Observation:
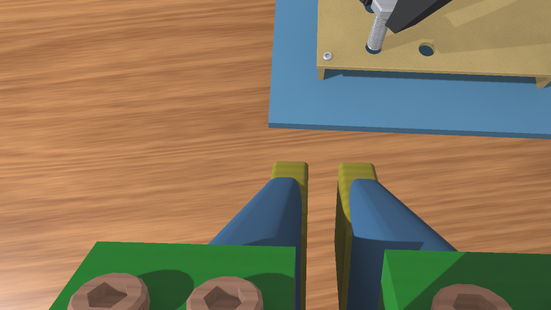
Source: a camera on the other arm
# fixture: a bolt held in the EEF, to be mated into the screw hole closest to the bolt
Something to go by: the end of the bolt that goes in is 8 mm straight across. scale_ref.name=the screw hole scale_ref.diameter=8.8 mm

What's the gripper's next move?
It's lined up and straight, so slide it straight in.
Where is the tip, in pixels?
(374, 44)
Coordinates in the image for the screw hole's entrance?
(373, 47)
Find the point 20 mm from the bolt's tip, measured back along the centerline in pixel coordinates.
(382, 19)
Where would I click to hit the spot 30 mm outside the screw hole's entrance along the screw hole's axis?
(386, 8)
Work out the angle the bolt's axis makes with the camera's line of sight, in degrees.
37
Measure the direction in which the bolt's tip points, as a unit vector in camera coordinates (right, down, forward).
[0.00, 0.32, 0.95]
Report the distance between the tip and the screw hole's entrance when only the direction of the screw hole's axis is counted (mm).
2.3
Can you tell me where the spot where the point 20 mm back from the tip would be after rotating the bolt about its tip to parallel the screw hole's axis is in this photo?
(382, 19)
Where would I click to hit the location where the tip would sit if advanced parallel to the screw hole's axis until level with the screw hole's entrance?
(373, 47)
